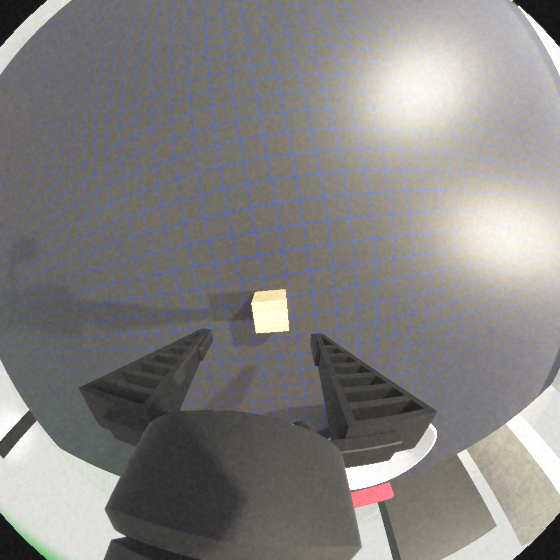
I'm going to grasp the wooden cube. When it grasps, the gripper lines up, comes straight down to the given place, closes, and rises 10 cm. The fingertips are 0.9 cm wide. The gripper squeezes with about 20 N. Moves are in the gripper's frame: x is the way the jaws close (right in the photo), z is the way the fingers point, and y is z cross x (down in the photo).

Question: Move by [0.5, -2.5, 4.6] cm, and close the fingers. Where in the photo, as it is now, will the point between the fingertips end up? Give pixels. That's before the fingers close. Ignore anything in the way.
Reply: [271, 280]

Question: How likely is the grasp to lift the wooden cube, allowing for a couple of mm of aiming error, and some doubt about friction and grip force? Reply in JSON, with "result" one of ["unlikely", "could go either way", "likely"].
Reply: {"result": "unlikely"}
